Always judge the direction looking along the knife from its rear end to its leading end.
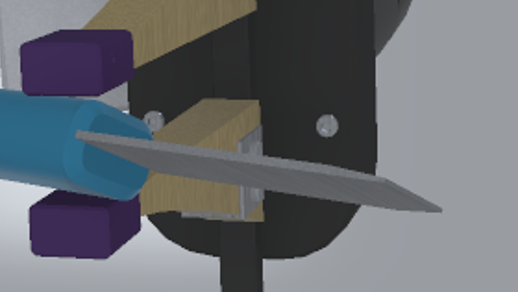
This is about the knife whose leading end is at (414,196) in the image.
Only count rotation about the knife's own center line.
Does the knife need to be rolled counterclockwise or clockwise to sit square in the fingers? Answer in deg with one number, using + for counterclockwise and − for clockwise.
-28
